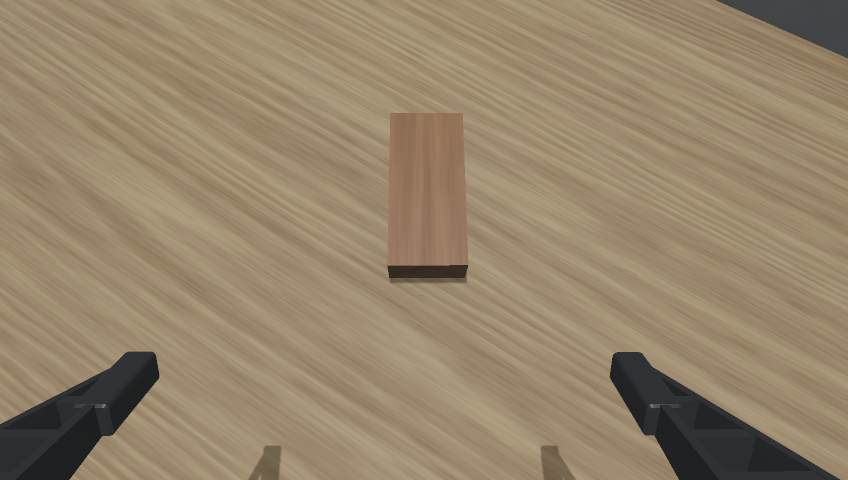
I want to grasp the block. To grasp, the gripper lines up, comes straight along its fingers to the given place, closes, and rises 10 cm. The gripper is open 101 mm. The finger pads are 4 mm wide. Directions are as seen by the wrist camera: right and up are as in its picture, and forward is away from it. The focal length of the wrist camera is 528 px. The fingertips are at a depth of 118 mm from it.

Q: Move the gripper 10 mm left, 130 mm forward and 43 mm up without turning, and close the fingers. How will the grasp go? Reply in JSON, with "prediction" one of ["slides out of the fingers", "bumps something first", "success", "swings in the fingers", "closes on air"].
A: {"prediction": "success"}

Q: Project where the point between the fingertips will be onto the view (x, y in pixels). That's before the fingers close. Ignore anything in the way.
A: [383, 207]

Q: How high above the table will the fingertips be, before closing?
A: 10 mm

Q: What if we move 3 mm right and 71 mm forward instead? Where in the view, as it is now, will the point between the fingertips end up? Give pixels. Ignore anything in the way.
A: [409, 318]

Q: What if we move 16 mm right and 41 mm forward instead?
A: [449, 332]
